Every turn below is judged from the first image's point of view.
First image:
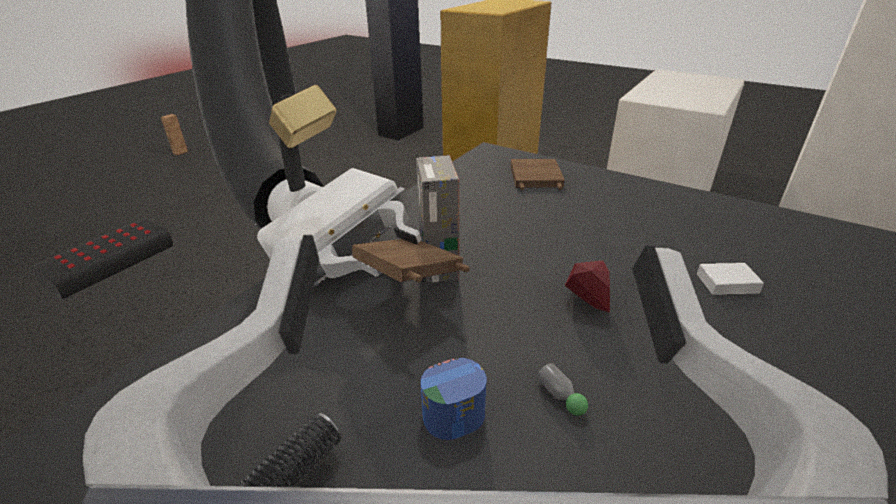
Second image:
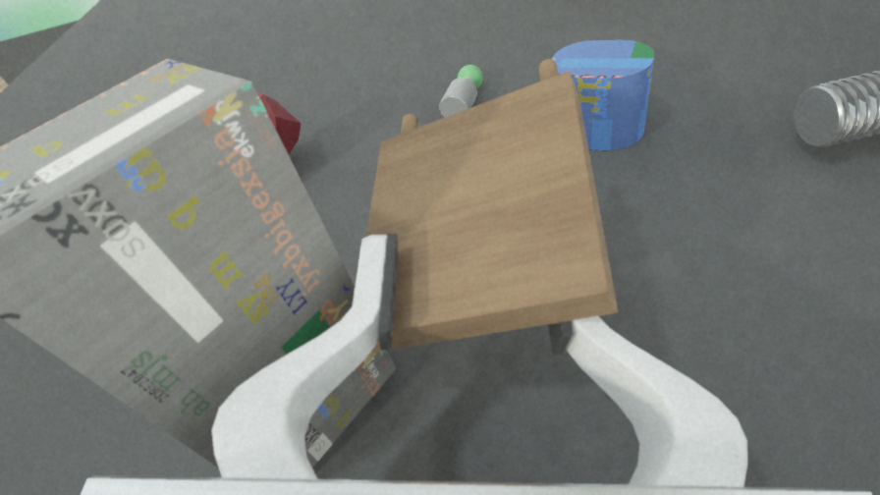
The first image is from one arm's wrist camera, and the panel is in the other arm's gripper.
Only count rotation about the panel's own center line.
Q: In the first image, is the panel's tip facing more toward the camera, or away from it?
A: Toward

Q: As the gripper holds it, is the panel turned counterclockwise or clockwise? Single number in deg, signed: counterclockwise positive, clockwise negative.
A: -30

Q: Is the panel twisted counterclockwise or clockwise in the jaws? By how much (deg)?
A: 30 degrees clockwise
